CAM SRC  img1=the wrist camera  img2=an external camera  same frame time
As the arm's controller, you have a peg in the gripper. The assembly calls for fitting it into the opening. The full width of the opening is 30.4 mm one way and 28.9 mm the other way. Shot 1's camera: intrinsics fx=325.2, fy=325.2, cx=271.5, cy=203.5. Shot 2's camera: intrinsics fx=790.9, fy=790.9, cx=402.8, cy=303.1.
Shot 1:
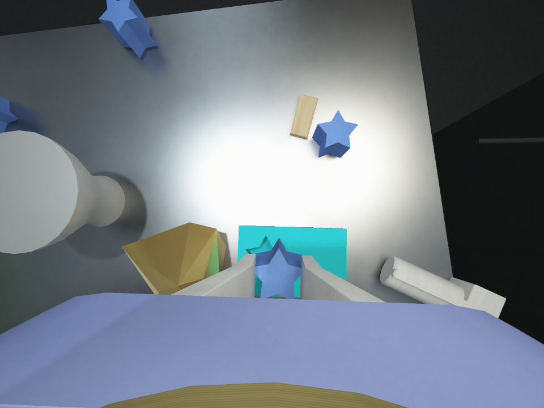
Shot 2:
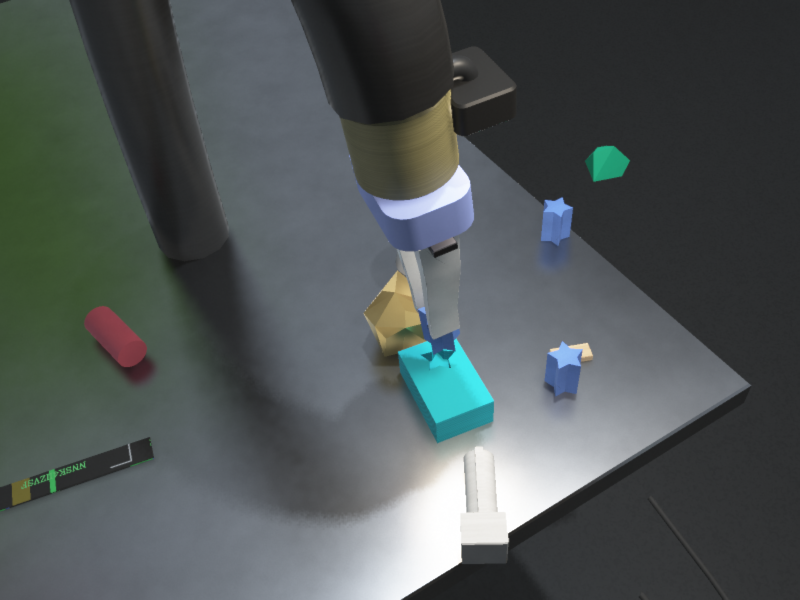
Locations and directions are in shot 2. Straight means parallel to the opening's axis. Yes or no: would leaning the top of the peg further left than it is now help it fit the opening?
no
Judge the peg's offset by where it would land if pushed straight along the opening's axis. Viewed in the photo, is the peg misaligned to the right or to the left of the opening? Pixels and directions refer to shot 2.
Right
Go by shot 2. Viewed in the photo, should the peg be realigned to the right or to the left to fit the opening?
Left
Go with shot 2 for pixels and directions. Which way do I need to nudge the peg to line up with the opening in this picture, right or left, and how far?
Left, 4.3 mm
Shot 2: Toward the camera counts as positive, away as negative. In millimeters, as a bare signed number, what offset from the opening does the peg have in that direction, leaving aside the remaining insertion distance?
8.7
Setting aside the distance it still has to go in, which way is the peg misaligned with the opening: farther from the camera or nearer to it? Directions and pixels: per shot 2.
Nearer
